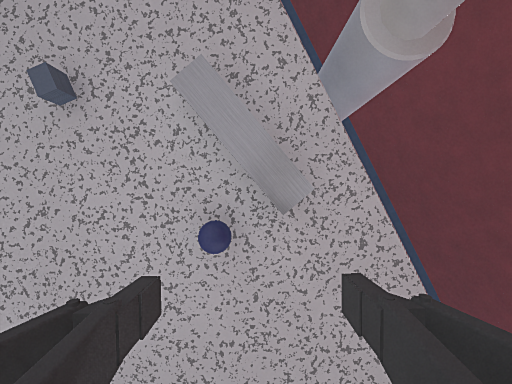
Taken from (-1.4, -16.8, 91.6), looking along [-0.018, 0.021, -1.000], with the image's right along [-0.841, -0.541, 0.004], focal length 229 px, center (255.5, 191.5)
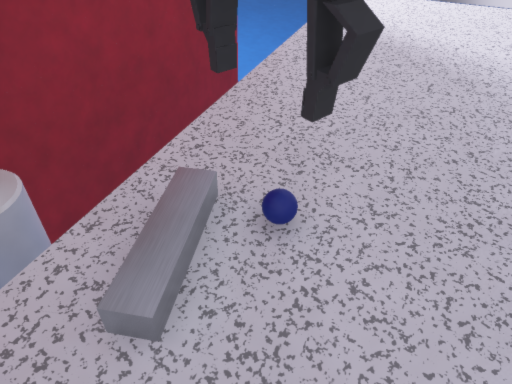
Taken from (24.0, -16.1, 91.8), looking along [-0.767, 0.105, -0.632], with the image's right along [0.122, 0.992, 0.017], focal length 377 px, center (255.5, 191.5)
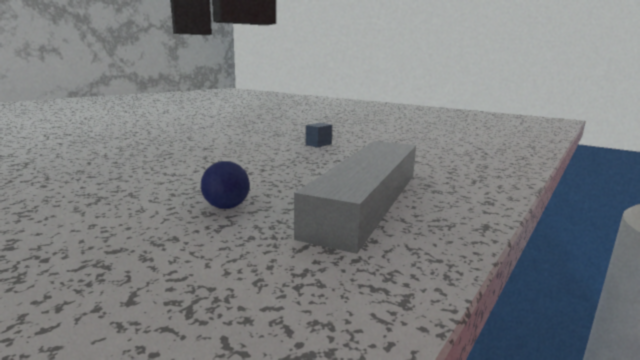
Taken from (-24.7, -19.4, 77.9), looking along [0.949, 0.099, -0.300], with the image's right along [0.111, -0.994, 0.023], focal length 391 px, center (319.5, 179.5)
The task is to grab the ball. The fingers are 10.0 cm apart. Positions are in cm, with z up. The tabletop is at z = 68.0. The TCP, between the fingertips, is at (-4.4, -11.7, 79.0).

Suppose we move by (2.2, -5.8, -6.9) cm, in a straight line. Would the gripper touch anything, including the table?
No.

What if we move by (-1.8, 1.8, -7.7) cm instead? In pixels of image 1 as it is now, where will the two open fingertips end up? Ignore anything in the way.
(202, 281) and (314, 279)

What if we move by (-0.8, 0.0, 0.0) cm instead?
(173, 302) and (352, 299)
